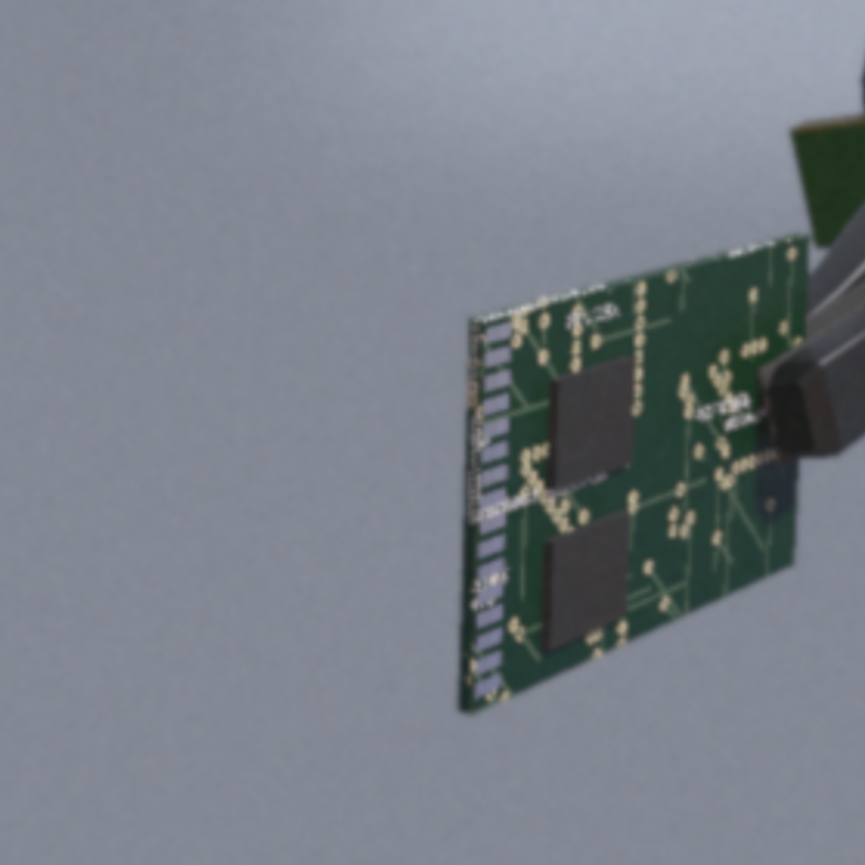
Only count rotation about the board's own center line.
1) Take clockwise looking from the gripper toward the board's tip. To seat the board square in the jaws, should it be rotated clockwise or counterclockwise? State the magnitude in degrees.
clockwise, 12 degrees

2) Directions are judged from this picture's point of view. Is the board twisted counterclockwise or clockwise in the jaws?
clockwise
